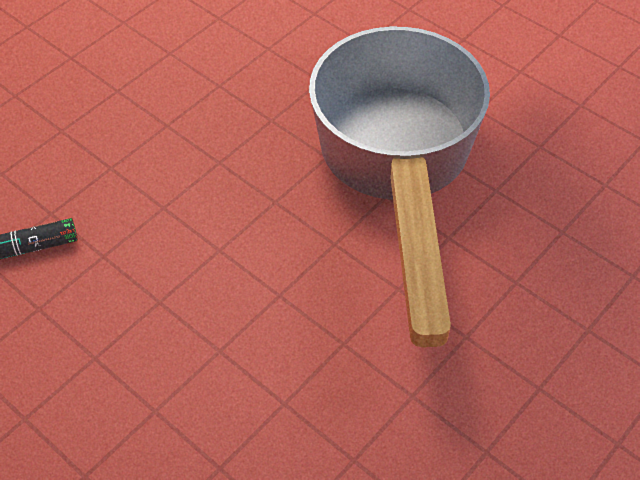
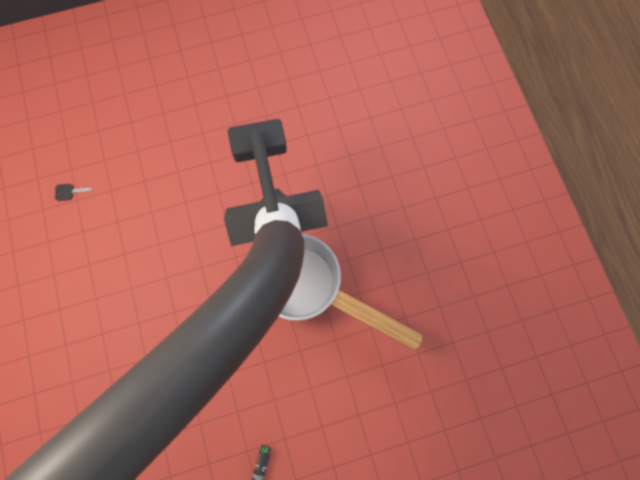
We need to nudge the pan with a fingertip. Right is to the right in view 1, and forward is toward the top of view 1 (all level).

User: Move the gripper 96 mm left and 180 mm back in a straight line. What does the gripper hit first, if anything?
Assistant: Nothing
